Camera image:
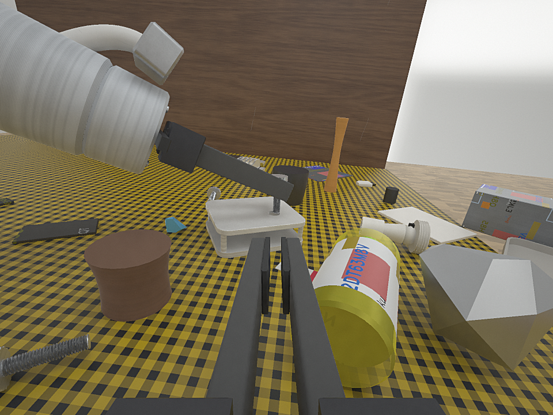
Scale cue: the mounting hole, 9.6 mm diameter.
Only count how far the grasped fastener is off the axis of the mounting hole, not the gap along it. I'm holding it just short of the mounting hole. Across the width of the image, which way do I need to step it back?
To the left.
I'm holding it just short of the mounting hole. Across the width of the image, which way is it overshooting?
To the right.
